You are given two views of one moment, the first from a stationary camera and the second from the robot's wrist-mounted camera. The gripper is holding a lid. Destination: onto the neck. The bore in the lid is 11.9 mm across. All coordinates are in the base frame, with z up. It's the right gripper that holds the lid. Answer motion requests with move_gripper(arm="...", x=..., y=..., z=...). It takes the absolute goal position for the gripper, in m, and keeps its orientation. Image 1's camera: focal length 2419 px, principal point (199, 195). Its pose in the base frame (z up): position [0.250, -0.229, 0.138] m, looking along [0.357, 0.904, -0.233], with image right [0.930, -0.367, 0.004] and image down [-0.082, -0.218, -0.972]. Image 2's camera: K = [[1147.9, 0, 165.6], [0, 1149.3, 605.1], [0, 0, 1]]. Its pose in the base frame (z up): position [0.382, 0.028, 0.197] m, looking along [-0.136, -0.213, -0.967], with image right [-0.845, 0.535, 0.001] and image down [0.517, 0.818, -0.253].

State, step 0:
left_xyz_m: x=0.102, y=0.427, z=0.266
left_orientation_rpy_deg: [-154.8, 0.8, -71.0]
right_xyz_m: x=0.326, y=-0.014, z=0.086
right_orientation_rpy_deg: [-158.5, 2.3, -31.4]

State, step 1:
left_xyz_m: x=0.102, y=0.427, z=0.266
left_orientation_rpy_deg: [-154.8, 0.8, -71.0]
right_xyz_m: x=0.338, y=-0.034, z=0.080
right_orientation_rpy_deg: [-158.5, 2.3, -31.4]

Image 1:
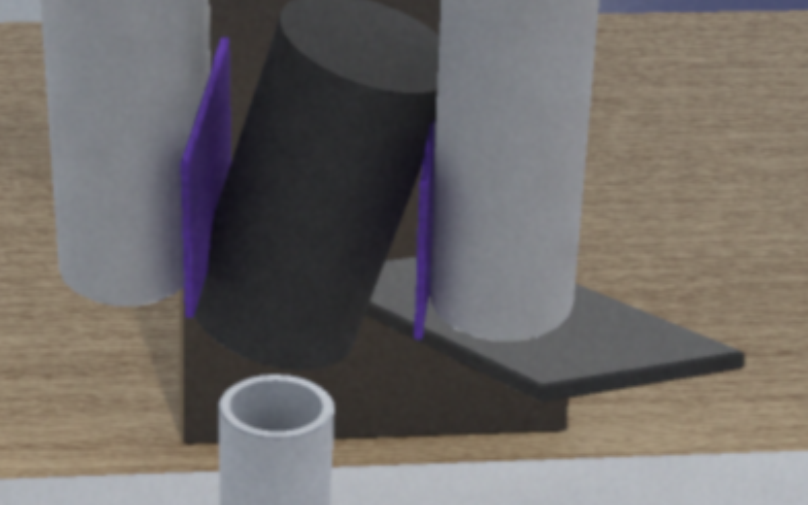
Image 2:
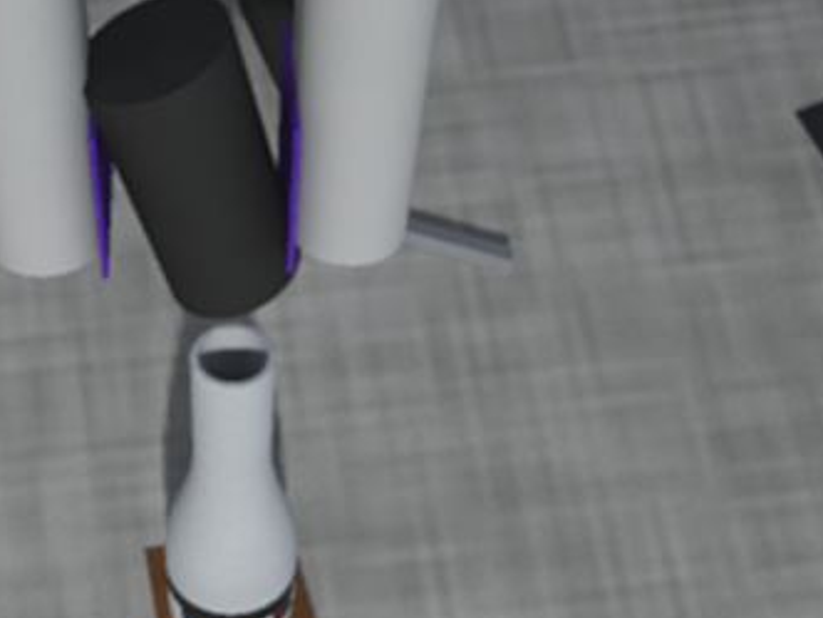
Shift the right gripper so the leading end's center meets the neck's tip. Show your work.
Now at x=0.338, y=-0.034, z=0.080
Move by x=0.003, y=0.005, z=-0.011
x: 0.338 + 0.003 = 0.341
y: -0.034 + 0.005 = -0.029
z: 0.080 - 0.011 = 0.069
Answer: move_gripper(arm="right", x=0.341, y=-0.029, z=0.069)

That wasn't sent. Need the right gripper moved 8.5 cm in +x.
move_gripper(arm="right", x=0.423, y=-0.034, z=0.080)
